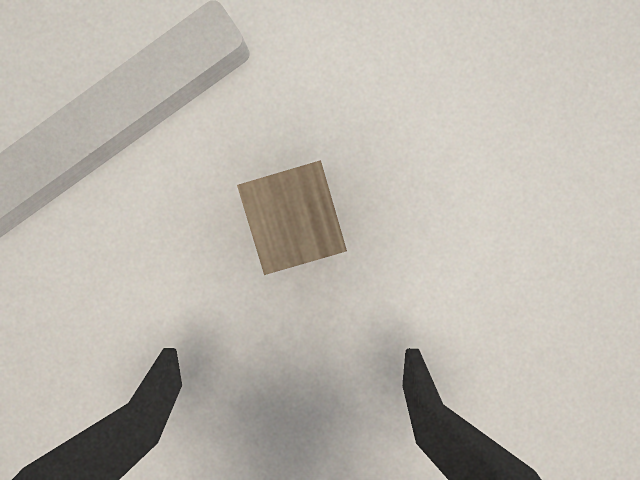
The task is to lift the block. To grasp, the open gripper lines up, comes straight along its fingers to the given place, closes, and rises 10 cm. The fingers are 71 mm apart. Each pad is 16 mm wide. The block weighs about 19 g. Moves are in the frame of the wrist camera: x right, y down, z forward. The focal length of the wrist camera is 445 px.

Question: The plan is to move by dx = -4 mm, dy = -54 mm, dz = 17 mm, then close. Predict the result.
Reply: It's held firmly, and lifts cleanly.

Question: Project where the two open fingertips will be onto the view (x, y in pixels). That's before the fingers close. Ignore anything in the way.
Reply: [182, 202] and [382, 202]

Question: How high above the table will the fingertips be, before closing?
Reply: 24 mm
